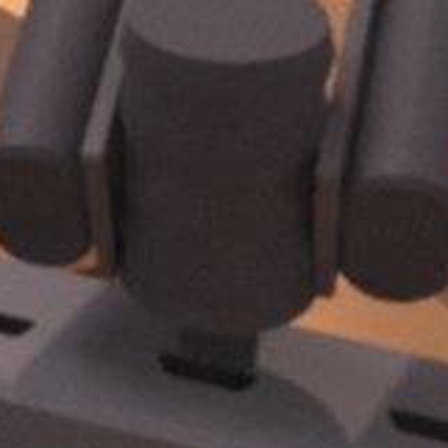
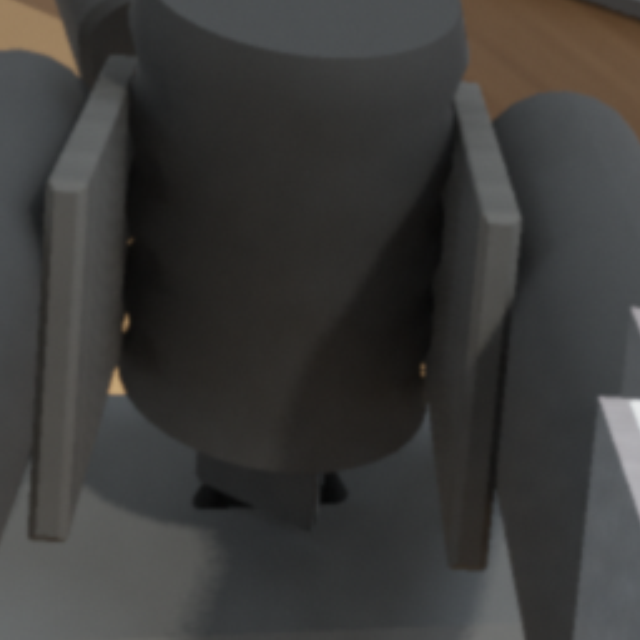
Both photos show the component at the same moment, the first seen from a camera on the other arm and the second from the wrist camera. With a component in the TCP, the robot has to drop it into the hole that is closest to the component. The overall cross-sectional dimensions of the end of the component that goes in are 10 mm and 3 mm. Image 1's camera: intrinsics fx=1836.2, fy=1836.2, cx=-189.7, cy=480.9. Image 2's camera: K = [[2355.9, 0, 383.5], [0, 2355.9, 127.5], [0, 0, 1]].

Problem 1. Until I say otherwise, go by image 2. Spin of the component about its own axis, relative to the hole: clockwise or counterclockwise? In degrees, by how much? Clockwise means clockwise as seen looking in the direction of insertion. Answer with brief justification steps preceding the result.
Across its tip, its midline runs from (208, 469) to (318, 520)
Matched to the hole, that would run from (197, 490) to (328, 499)
So it's rolled about 30° clockwise
Final answer: Clockwise, 30°

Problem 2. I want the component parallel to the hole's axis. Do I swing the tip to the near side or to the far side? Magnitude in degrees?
Far side, 3°

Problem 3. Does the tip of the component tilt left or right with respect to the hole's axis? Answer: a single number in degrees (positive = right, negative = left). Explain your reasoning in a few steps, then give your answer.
Tip at (262, 495)
30 mm back along its center line: (290, 137)
If it were straight, that would be at (217, 157)
The difference has a component of 75.0 px right
At about 15.59 px/mm, that's 75.0 / 15.59 = 4.8 mm
Its back end leans asin(4.8 / 30) = 9° that way, so its tip points left
Final answer: -9

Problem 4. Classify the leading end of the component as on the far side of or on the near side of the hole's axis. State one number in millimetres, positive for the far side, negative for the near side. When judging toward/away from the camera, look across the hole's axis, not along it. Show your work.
Image 2: tip at (262, 495), hole at (270, 486)
Image 1: tip at (214, 354), hole at (205, 373)
Let g be the gap along the axis, d the offset away from image 2's camera, and s the offset to the right in image 2
s ≈ -0.6 mm
In image 2 it looks -0.6 mm out along the axis: 0.72 g + 0.7 d = -0.6
In image 1 it looks 2.2 mm out along the axis: 0.83 g - 0.55 d - 0.05 s = 2.2
Solving: g = 1.2 mm, d = -2.1 mm
Final answer: -2.1

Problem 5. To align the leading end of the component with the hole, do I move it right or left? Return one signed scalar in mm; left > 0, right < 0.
-0.6

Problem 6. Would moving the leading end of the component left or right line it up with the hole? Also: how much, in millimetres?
Right, 0.6 mm
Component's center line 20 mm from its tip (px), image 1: (219, 202)
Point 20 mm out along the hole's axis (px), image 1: (242, 218)
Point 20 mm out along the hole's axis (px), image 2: (242, 272)
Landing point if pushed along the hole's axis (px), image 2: (264, 507)
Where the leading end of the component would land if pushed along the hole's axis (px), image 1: (212, 363)

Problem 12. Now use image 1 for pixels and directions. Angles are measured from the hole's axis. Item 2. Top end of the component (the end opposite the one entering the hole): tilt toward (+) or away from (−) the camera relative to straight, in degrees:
4°
